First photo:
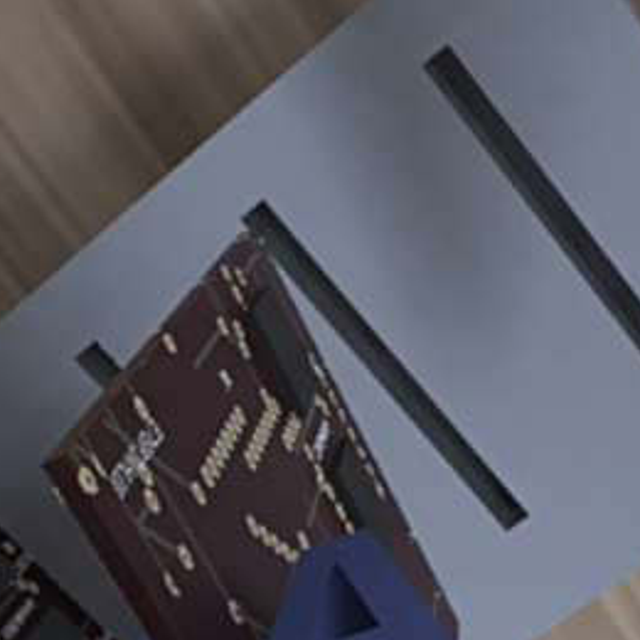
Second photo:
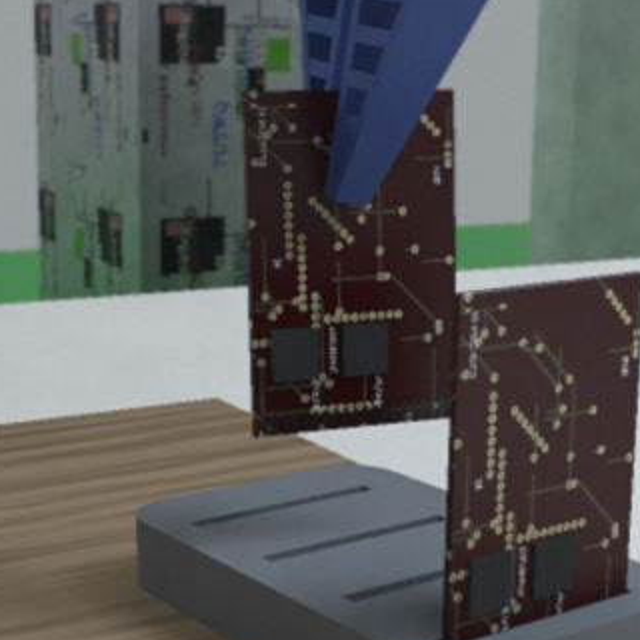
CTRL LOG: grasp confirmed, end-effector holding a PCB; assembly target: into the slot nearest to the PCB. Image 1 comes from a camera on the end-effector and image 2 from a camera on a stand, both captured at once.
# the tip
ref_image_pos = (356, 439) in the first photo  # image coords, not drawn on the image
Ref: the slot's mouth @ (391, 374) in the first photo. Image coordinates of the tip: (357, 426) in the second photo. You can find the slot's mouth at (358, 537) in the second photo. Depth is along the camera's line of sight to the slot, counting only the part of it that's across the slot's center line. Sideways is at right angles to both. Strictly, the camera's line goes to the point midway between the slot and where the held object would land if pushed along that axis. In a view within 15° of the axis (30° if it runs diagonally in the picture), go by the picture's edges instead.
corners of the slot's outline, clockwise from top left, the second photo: (260, 556), (438, 515), (449, 519), (270, 561)
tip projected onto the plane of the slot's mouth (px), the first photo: (388, 368)
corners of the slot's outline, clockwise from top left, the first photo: (239, 219), (263, 198), (530, 515), (506, 532)
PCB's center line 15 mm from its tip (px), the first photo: (341, 495)

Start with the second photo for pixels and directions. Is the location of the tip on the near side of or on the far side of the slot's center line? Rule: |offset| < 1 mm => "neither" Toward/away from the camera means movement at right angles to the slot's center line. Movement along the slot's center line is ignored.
neither

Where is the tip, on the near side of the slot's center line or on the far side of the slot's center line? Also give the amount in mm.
0.3 mm to the near side

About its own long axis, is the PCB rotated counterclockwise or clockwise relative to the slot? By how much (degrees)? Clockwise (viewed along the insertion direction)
14° clockwise

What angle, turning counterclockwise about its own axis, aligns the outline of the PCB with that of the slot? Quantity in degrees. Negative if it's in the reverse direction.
14

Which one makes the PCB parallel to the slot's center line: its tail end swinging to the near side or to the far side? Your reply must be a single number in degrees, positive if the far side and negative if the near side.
-4
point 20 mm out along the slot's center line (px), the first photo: (362, 439)
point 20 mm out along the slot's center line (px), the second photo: (360, 435)
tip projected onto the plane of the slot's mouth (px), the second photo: (355, 537)

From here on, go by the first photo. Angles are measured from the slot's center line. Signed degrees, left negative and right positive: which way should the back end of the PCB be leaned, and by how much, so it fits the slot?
-3°
